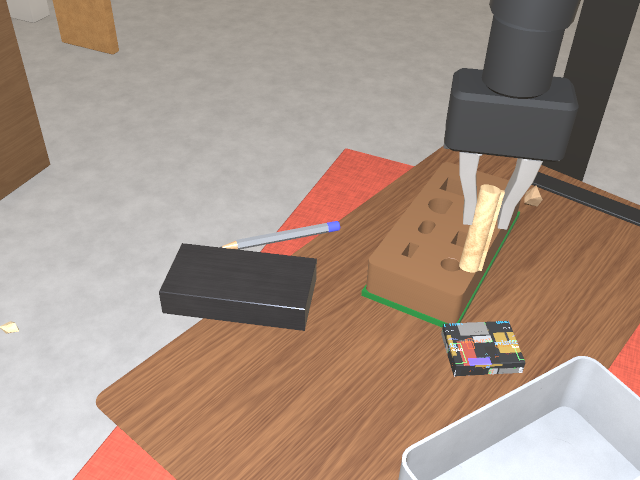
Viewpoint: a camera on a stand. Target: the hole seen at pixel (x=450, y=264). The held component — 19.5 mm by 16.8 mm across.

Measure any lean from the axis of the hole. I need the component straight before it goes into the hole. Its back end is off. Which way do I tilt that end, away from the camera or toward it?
Toward the camera.

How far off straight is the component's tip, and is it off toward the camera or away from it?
11.9°, toward the camera

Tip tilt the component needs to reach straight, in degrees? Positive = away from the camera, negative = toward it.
+11.9°

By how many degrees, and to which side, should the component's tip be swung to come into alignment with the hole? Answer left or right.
3.5 degrees, right

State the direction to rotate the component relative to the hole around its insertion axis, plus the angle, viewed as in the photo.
clockwise, 19.2°

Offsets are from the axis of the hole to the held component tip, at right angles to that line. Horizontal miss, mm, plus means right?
15 mm
